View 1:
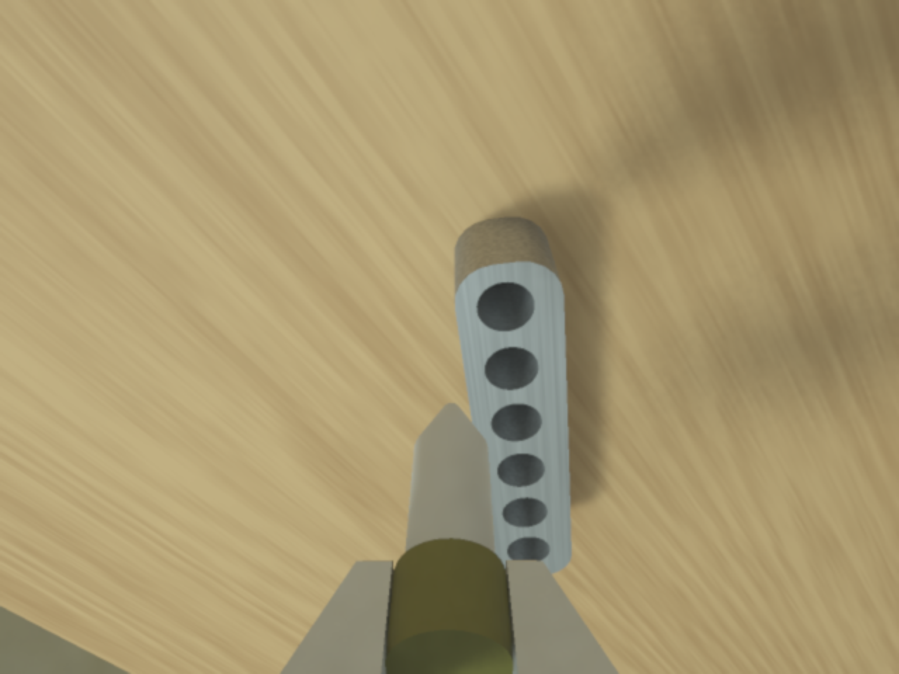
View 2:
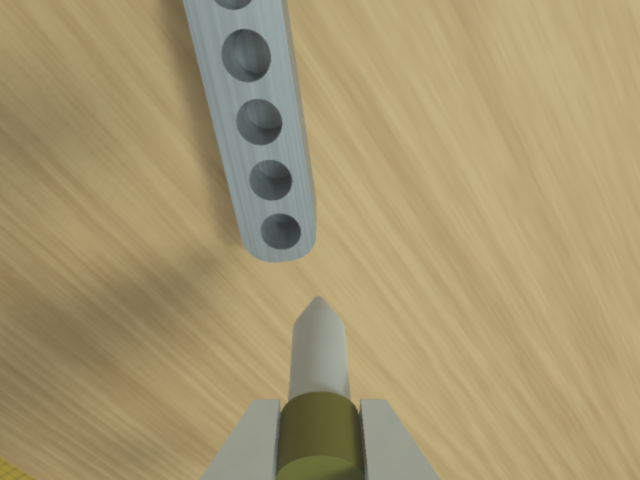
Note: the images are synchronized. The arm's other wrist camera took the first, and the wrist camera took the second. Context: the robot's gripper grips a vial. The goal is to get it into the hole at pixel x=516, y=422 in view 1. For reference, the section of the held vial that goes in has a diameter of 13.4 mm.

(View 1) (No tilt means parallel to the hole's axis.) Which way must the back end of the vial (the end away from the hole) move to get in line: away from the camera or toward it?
Away from the camera

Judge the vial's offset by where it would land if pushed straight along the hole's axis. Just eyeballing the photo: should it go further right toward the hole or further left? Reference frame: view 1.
It should go further right.

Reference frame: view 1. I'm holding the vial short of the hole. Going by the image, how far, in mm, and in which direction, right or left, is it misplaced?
14.9 mm, left

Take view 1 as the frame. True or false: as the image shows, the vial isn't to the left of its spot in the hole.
False

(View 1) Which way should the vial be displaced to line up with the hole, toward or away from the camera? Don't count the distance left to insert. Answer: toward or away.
away

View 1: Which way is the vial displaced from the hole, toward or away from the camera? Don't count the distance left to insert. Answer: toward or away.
toward
